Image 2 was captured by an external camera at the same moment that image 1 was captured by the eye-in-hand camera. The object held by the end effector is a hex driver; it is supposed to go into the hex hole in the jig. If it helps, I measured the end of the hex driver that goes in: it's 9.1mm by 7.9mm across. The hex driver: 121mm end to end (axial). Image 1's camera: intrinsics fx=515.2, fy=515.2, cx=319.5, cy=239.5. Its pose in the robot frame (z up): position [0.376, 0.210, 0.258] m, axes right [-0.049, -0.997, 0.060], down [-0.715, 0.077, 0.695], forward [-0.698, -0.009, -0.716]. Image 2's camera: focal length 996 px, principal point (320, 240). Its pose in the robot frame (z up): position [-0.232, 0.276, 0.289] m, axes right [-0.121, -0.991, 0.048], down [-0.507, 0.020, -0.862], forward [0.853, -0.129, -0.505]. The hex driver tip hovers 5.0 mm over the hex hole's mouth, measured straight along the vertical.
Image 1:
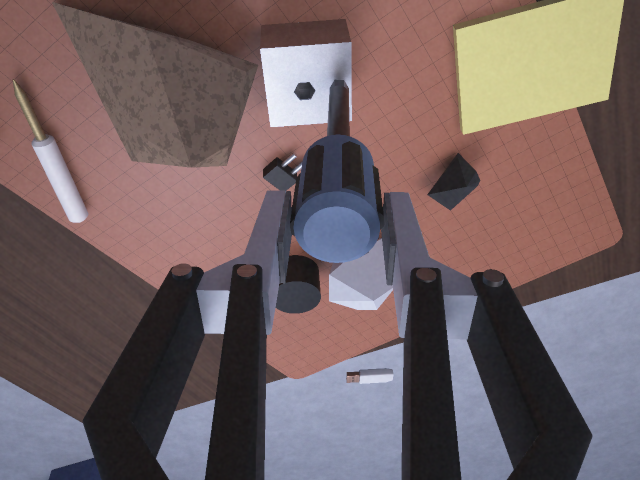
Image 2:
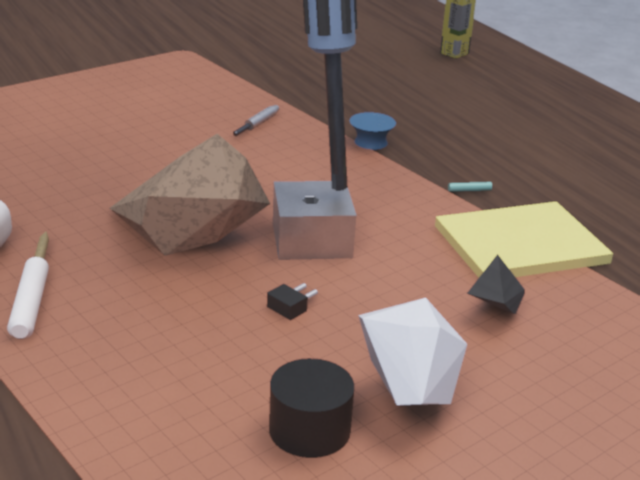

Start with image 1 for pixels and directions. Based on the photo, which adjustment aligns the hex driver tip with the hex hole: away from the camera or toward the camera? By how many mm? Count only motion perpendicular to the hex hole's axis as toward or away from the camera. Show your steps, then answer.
Image 1: leading end at (339, 87), hex hole at (304, 91)
Image 2: leading end at (339, 188), hex hole at (310, 199)
Let g be the gap along the axis, d the offset away from image 1's camera, and s the offset to the right in image 1
s ≈ 16.7 mm
In image 1 it looks -0.5 mm out along the axis: 0.47 g + 0.88 d - 0.06 s = -0.5
In image 2 it looks 7.0 mm out along the axis: 0.88 g - 0.46 d + 0.1 s = 7.0
Solving: g = 5.0 mm, d = -2.1 mm
Final answer: Away, 2.1 mm
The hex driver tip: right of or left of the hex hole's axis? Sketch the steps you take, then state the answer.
Leading end at (339, 87), hex hole at (304, 91)
Gap along the axis ≈ 5.0 mm
Pushed straight in, it lands at (338, 82)
Its miss has a component of 34.4 px right
Scale that way ≈ 2.06 px/mm
Offset = 34.4 / 2.06 = 16.7 mm
Final answer: Right
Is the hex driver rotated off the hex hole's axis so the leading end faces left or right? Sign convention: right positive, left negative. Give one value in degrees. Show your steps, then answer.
Leading end at (339, 87)
50 mm back along its center line: (338, 131)
If it were straight, that would be at (349, 147)
The difference has a component of 9.7 px left
At about 2.49 px/mm, that's 9.7 / 2.49 = 3.9 mm
Its tail end leans asin(3.9 / 50) = 4° that way, so its leading end points right
Final answer: 4
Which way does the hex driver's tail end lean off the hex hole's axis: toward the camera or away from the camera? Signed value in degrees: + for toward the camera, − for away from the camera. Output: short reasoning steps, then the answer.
Leading end at (339, 87)
50 mm back along its center line: (338, 131)
If it were straight, that would be at (349, 147)
The difference has a component of 16.4 px toward the camera
At about 2.11 px/mm, that's 16.4 / 2.11 = 7.8 mm
Its tail end leans asin(7.8 / 50) = 9° that way, so its leading end points away from the camera
Final answer: 9
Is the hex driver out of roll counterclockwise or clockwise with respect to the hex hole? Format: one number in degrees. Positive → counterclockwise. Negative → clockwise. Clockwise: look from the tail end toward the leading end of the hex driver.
-3
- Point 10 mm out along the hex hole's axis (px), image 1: (305, 101)
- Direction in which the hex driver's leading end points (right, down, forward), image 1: [0.04, -0.59, 0.81]
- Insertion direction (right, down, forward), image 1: [-0.06, -0.70, 0.72]
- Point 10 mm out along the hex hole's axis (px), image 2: (311, 183)
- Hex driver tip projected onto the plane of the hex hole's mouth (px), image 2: (339, 196)
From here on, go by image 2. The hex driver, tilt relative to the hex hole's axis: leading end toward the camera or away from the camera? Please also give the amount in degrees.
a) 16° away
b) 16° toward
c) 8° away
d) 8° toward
d
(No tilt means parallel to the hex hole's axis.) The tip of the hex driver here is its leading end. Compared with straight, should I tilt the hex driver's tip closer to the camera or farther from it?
Farther from the camera.
